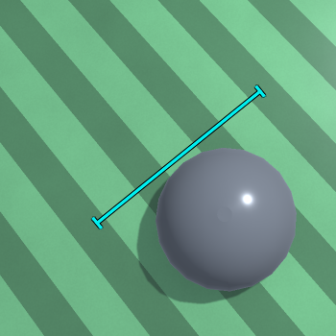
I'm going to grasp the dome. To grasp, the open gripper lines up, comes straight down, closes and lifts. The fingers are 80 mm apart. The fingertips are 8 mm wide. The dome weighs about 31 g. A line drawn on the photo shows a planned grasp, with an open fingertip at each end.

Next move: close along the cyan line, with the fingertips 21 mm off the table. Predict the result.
The fingers miss it, and close on air.
